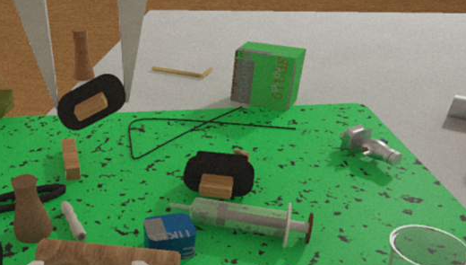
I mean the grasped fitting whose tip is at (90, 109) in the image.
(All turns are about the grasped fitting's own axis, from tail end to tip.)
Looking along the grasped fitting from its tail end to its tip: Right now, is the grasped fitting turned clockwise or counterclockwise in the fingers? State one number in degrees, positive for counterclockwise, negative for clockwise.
-22
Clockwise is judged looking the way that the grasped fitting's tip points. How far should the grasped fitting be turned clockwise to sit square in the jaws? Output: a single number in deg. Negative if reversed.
-22
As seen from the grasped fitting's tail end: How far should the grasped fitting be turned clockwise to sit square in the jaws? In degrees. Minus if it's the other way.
-22
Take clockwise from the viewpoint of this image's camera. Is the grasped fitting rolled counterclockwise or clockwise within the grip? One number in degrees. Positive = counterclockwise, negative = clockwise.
22
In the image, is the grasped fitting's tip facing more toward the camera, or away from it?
toward
